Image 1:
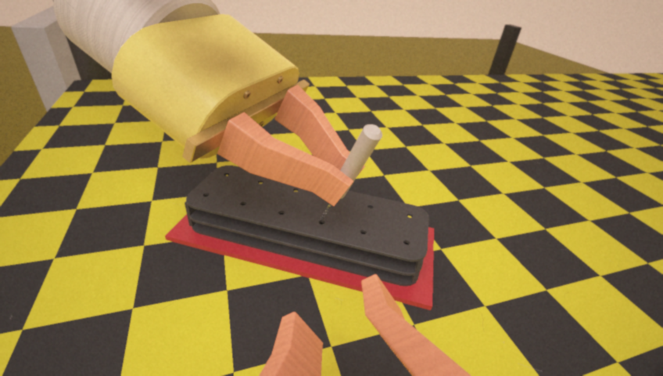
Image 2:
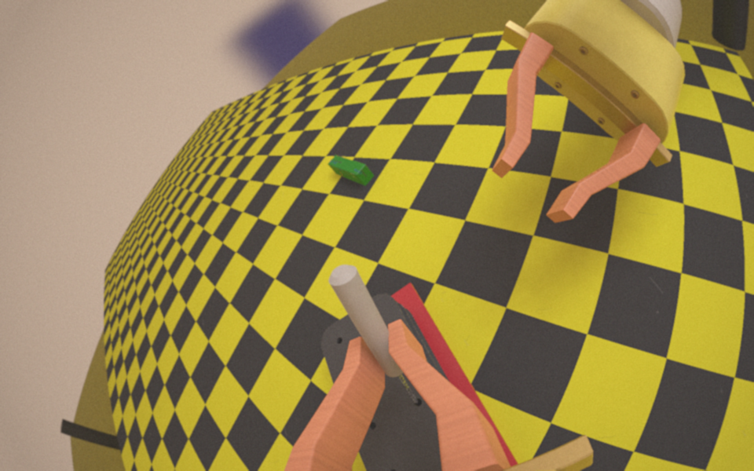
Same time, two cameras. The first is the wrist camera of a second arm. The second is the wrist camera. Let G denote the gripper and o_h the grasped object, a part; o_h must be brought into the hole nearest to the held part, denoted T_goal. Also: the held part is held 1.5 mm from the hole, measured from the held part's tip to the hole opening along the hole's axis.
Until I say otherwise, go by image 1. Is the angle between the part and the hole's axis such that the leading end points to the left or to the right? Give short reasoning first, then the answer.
Leading end at (320, 220)
50 mm back along its center line: (343, 182)
If it were straight, that would be at (325, 162)
The difference has a component of 18.8 px to the right
At about 1.55 px/mm, that's 18.8 / 1.55 = 12.1 mm
Its rear end leans asin(12.1 / 50) = 14° that way, so its leading end points to the left
Answer: left

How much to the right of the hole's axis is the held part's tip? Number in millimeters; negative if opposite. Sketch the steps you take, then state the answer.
Leading end at (320, 220), hole at (321, 222)
Gap along the axis ≈ 1.5 mm
Pushed straight in, it lands at (320, 221)
Its miss has a component of 1.0 px to the left
Scale that way ≈ 1.34 px/mm
Offset = 1.0 / 1.34 = 0.7 mm
Answer: -0.7

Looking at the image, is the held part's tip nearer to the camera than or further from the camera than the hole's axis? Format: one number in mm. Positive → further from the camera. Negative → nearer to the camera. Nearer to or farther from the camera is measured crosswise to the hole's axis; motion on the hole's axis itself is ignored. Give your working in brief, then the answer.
Image 1: leading end at (320, 220), hole at (321, 222)
Image 2: leading end at (417, 403), hole at (417, 402)
Let g be the gap along the axis, d the offset away from image 1's camera, and s the offset to the right in image 1
s ≈ -0.7 mm
In image 1 it looks 1.4 mm out along the axis: 0.76 g + 0.65 d = 1.4
In image 2 it looks 0.7 mm across the axis (down is positive): 0.76 d - 0.64 s = 0.7
Solving: g = 1.6 mm, d = 0.3 mm
Answer: 0.3

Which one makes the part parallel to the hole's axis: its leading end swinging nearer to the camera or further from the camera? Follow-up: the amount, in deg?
nearer, 19°
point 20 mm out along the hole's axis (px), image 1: (323, 200)
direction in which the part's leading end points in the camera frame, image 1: [-0.31, 0.54, 0.78]
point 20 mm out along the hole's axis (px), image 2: (403, 400)
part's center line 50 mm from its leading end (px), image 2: (387, 354)
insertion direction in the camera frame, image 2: [0.47, 0.51, 0.72]
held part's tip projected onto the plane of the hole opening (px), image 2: (418, 403)
